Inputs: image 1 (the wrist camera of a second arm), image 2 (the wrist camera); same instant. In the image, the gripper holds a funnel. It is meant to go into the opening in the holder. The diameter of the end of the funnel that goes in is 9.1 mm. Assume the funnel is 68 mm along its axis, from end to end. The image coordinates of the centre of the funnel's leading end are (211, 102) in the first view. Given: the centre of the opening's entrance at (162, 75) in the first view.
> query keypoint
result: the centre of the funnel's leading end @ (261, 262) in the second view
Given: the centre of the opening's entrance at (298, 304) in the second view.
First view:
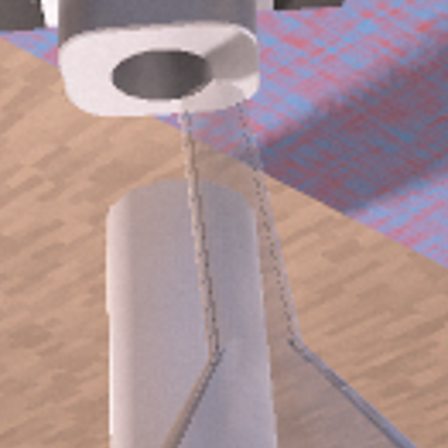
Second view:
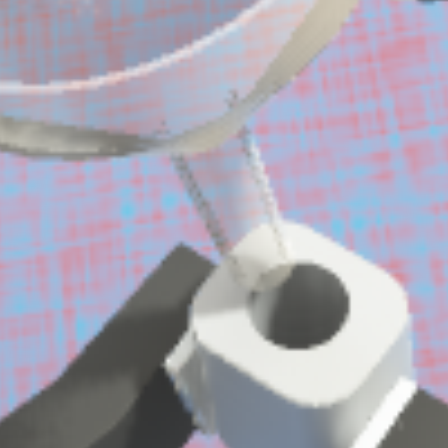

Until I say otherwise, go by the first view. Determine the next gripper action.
Tilt the funnel's tail end 5° to the left and 5° away from the viewer, pivoting on its leading end. Shift the funnel 5 mm to the left. Then push it straight in.
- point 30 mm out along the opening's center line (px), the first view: (175, 339)
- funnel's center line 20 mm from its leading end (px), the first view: (241, 266)
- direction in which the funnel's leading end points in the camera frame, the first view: [-0.08, -0.78, 0.62]
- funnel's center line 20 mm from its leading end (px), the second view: (219, 166)
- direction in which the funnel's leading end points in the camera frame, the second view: [0.34, 0.62, 0.71]
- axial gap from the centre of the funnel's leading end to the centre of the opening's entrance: 3 mm
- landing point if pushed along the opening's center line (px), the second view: (264, 278)
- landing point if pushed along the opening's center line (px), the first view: (210, 75)
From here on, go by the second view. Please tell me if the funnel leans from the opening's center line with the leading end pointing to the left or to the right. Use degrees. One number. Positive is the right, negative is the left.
7
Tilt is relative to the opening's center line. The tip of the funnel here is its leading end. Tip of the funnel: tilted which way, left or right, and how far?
7° to the right
